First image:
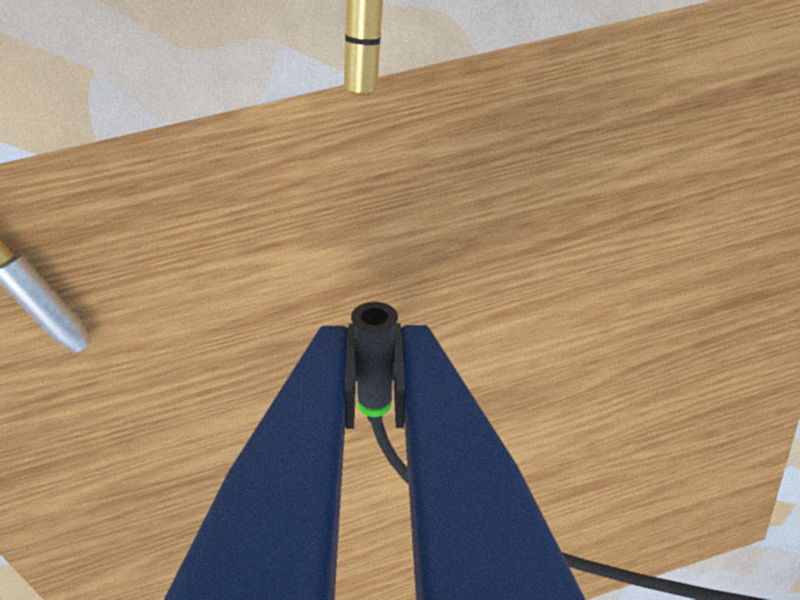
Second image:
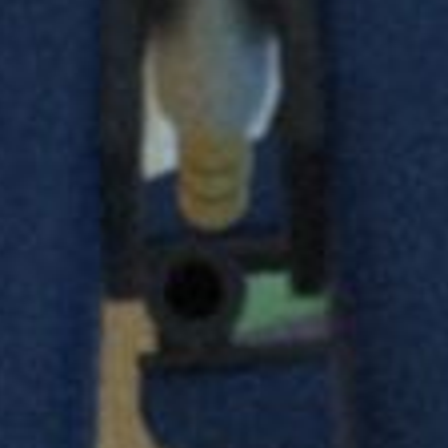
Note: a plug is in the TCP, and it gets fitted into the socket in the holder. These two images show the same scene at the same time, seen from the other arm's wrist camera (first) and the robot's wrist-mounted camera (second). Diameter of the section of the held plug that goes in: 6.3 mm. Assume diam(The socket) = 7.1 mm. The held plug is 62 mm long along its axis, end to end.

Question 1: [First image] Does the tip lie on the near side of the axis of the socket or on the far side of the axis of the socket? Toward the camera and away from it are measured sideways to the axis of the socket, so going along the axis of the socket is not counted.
Near side
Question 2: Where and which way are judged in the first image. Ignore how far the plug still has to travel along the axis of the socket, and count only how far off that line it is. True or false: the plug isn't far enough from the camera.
True
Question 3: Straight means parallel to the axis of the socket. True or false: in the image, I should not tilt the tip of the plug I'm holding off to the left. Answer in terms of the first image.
True
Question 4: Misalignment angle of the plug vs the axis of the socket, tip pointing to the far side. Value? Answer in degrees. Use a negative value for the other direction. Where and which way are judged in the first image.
-1
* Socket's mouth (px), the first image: (374, 316)
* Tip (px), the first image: (360, 92)
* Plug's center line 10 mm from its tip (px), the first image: (363, 35)
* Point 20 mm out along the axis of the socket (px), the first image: (374, 252)
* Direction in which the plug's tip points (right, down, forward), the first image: [-0.10, 0.79, 0.61]
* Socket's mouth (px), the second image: (194, 290)
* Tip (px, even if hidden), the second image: (213, 197)
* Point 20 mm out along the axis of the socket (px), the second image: (195, 254)
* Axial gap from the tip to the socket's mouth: 57 mm
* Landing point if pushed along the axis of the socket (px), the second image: (208, 312)
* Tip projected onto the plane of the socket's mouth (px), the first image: (364, 320)
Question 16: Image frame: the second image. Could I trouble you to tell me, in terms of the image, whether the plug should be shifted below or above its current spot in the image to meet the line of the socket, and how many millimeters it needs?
Above, 2 mm
